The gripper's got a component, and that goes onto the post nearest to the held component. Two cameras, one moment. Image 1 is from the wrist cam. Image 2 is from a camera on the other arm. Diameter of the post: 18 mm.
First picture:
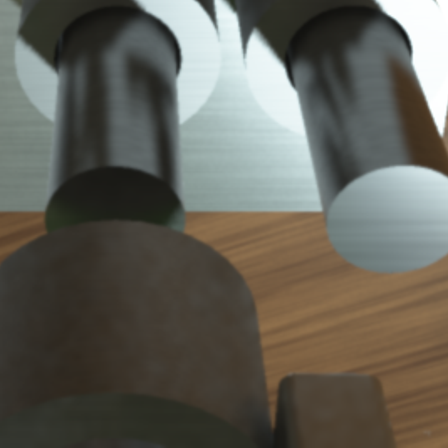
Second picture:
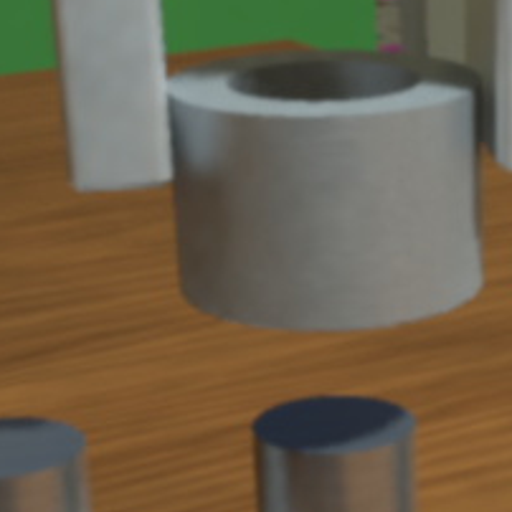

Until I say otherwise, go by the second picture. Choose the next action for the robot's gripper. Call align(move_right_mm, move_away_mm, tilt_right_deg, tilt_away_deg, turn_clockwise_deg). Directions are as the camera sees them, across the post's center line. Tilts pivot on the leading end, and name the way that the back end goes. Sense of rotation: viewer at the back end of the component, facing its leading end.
align(-0.4, 0.1, 0, 0, 0)
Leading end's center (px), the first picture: (116, 324)
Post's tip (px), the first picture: (115, 220)
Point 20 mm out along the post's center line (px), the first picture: (112, 354)
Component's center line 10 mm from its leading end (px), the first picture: (115, 402)
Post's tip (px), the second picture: (333, 423)
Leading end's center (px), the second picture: (331, 283)
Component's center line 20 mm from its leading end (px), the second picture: (324, 94)
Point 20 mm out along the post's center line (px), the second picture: (326, 246)
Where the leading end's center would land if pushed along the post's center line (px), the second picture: (337, 423)
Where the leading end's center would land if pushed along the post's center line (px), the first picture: (118, 222)
